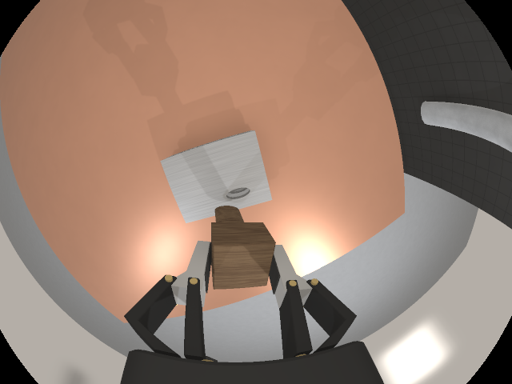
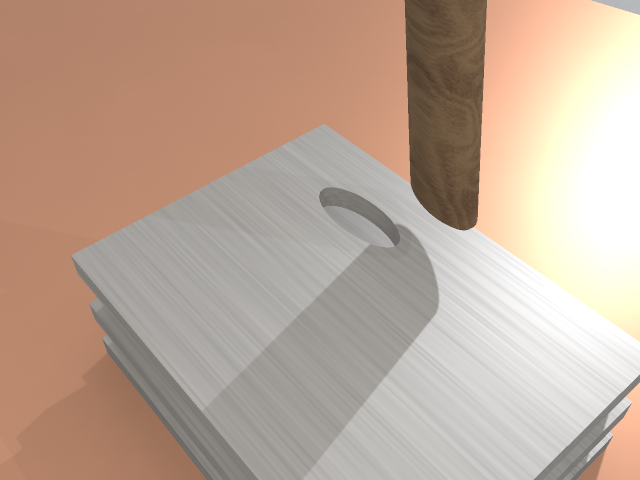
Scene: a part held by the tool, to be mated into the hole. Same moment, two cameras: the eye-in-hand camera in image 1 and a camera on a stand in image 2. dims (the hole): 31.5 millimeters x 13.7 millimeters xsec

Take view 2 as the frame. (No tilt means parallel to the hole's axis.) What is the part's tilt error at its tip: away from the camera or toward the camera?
The tip is off by 5° toward the camera.
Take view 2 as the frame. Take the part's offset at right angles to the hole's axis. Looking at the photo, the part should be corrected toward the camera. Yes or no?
No
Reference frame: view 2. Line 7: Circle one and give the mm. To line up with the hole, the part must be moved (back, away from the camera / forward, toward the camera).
Back, away from the camera, 2.4 mm
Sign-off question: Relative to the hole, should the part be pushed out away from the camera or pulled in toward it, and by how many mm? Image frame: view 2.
Out away from the camera, 2.4 mm
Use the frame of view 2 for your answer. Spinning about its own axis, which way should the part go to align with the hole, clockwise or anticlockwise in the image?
It should go anticlockwise.
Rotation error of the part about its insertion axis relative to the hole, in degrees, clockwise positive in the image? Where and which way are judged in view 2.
+21
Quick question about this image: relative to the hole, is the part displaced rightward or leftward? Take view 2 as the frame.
It's displaced rightward.
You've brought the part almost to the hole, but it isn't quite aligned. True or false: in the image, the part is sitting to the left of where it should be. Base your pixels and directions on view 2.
False
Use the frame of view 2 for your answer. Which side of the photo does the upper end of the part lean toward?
The left.
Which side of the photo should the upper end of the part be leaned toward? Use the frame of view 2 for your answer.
The right.
